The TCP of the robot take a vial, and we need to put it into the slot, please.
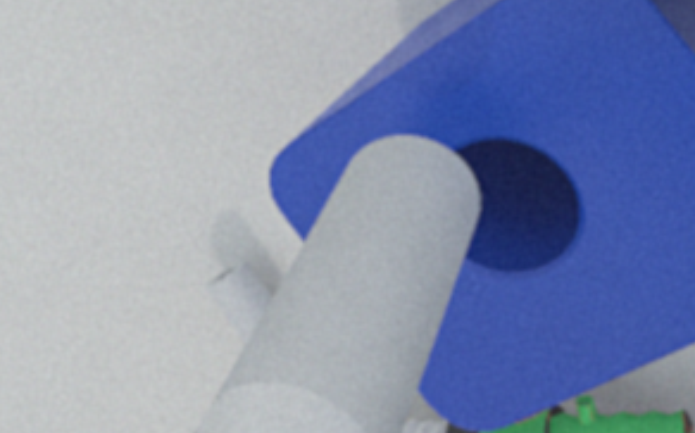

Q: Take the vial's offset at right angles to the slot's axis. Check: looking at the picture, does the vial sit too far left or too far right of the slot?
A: Too far left
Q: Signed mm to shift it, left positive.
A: -8.2 mm
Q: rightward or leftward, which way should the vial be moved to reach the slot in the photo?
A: rightward
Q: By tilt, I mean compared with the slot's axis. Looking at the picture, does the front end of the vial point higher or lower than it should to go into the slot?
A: higher
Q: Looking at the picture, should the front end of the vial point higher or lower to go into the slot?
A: lower
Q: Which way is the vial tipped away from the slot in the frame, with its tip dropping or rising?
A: rising
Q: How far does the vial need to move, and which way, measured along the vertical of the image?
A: 4.7 mm toward the bottom
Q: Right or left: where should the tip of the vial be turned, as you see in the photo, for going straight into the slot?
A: right
